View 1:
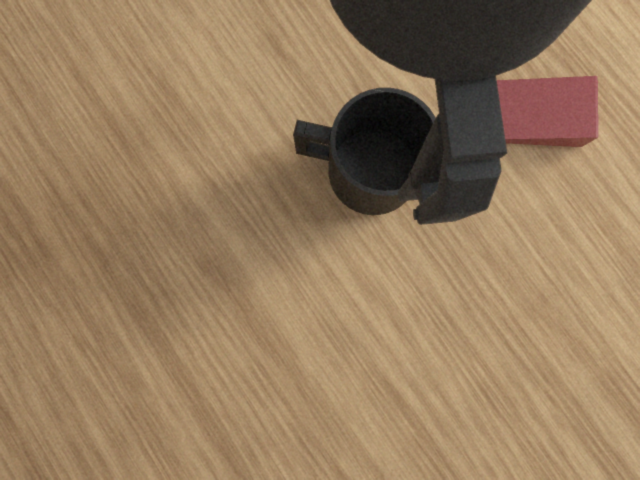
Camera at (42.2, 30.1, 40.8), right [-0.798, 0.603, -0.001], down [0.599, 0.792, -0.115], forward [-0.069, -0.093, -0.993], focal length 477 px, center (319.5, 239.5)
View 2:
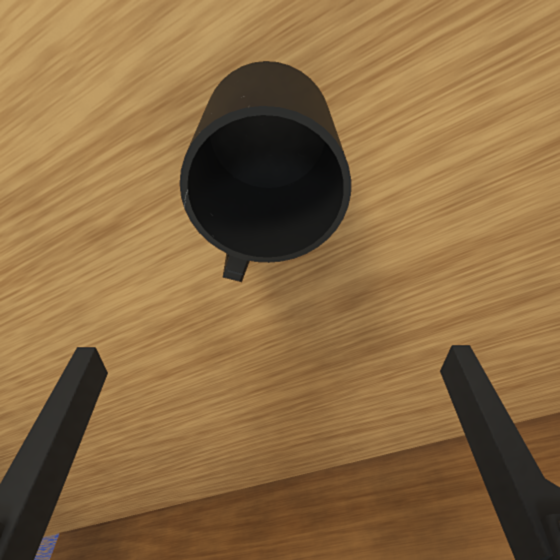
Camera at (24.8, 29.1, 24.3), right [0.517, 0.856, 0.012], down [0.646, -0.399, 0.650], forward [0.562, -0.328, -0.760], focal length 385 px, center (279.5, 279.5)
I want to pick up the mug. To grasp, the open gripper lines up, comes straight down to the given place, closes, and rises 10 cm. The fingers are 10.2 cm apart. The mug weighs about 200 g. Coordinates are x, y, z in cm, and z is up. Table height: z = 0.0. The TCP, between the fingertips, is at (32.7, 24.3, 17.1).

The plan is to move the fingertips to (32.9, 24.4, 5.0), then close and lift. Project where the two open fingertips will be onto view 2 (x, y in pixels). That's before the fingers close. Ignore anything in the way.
(183, 179) and (372, 179)

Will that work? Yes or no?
Yes

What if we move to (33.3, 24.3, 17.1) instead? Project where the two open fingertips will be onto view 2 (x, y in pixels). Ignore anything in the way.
(117, 371) and (449, 369)

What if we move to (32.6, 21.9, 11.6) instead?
(105, 273) and (344, 272)
